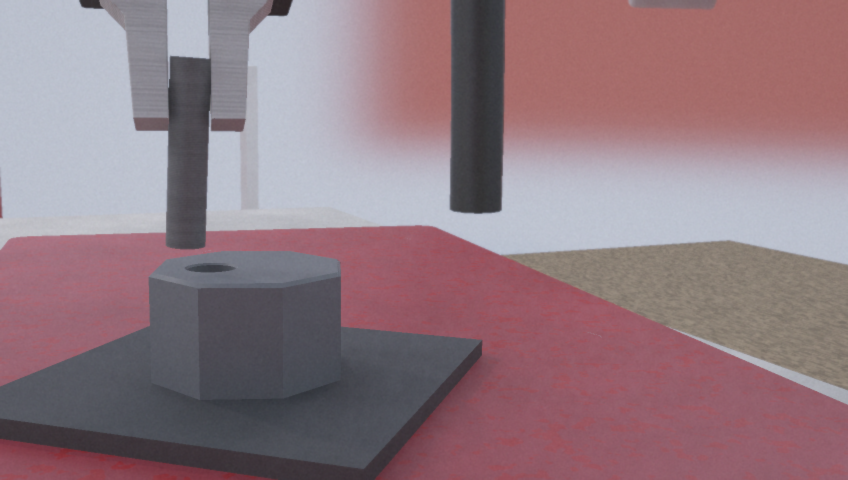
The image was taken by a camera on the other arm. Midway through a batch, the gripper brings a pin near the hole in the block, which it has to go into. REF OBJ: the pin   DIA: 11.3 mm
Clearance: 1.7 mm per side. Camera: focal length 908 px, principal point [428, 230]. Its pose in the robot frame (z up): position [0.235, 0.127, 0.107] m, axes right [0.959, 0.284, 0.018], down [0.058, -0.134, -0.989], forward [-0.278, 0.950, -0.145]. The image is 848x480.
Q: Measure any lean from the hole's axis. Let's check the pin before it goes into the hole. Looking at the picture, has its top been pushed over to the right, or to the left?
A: Right
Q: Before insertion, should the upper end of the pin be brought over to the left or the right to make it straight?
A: left
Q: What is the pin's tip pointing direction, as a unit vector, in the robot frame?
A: [-0.06, 0.01, -1.00]
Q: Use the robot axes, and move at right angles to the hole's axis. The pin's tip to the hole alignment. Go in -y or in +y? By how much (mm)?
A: +y, 9.9 mm
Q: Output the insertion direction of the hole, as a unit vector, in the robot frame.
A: [0.00, 0.00, -1.00]
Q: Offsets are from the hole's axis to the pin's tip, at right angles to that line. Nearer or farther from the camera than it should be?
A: nearer
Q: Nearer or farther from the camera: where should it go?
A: farther
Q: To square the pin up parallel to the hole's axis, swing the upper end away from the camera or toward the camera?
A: Away
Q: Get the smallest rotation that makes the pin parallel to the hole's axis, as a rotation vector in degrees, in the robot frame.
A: [-1, -3, 0]
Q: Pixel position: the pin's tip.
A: [185, 245]
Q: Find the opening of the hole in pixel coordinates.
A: [211, 267]
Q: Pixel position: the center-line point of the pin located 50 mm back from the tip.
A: [190, 71]
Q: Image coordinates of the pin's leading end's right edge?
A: [205, 245]
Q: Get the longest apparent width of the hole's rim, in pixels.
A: 49 px
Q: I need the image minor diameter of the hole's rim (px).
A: 9 px
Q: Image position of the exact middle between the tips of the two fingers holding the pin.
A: [190, 124]
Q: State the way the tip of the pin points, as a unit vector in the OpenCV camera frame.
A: [-0.07, 0.98, 0.17]
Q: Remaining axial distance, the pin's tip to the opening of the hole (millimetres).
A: 8.0 mm
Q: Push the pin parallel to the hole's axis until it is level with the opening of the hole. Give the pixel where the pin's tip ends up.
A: [186, 272]
